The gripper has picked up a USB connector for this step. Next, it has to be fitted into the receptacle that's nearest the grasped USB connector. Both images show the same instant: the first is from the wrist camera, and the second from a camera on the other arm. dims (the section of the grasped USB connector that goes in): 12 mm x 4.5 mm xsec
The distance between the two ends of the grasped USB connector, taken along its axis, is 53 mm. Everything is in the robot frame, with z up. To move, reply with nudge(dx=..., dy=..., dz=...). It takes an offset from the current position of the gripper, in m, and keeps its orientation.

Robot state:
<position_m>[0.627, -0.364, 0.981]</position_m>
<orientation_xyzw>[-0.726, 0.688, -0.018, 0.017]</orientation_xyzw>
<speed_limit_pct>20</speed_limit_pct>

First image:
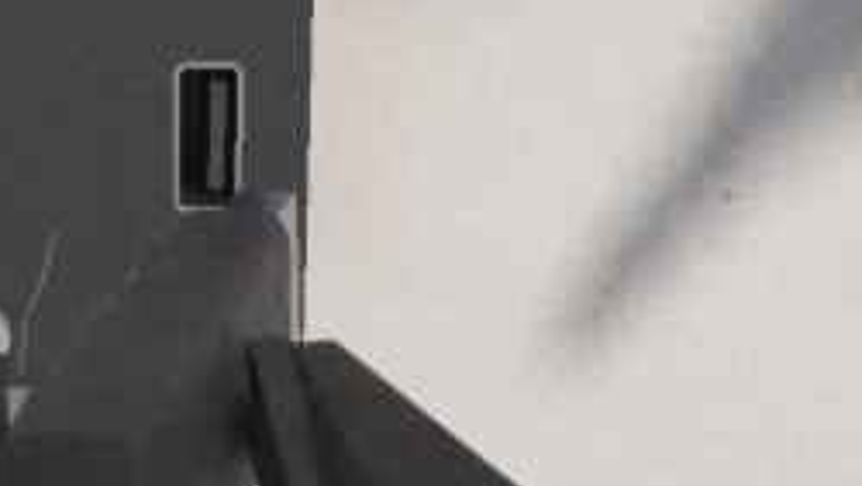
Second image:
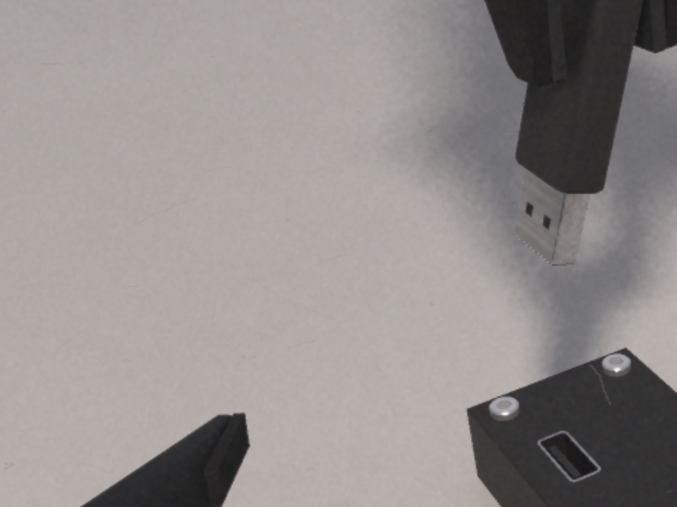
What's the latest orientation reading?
[-0.726, 0.688, -0.018, 0.017]

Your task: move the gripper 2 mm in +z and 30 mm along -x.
nudge(dx=-0.030, dy=0.000, dz=0.002)
